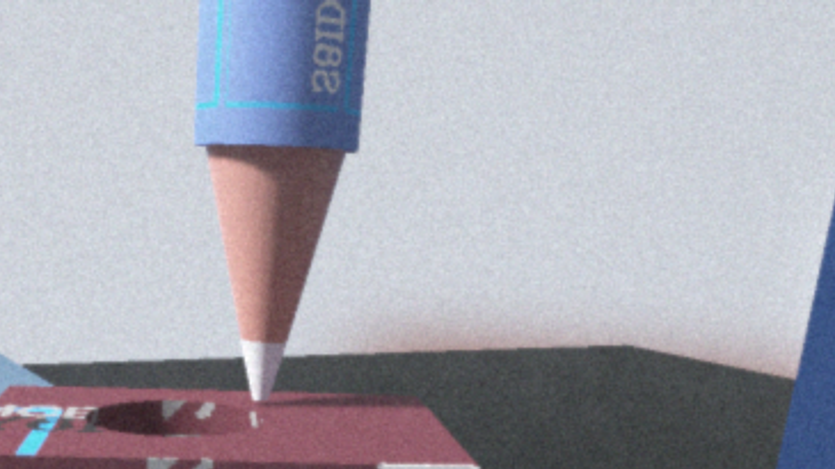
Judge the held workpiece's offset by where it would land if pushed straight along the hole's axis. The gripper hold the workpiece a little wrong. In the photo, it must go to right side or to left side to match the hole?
Left side
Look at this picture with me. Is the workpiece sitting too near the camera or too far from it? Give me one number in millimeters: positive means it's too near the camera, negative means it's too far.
-8.3 mm
